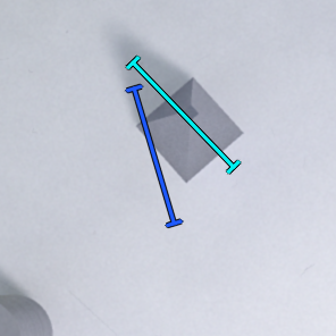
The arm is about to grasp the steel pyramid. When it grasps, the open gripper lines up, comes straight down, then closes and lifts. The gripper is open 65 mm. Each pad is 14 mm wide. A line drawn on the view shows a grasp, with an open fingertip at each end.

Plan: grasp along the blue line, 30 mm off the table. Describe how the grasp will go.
The fingers miss it, and close on air.
